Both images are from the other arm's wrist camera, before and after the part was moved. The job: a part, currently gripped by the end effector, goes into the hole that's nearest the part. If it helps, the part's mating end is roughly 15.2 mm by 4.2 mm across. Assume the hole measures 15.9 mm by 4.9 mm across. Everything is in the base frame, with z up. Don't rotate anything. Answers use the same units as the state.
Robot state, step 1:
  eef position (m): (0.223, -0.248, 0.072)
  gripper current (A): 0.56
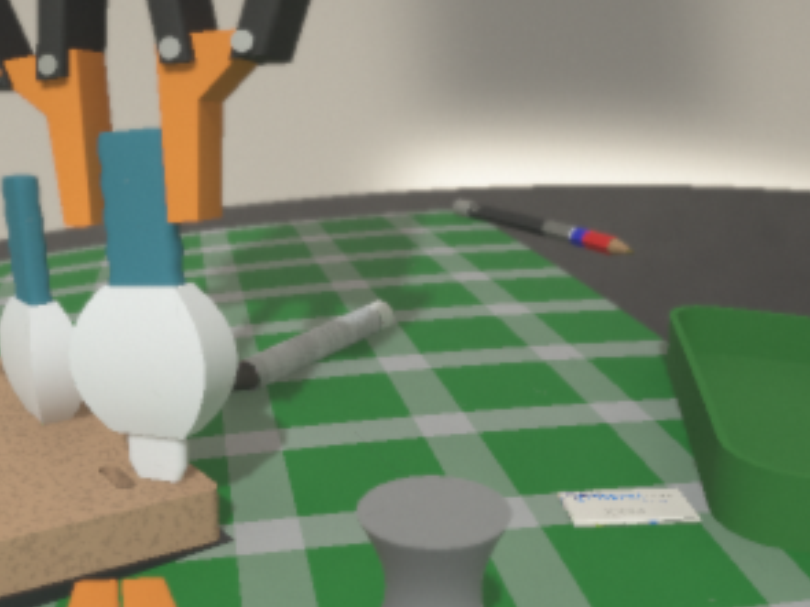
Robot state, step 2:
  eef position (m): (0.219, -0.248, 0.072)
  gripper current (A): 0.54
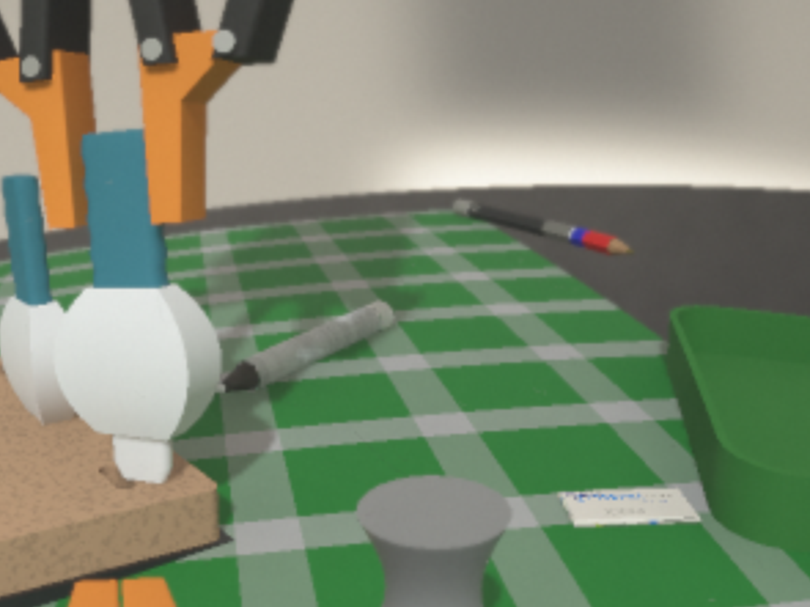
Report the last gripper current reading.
0.54 A

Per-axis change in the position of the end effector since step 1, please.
(-0.004, 0.000, 0.000)
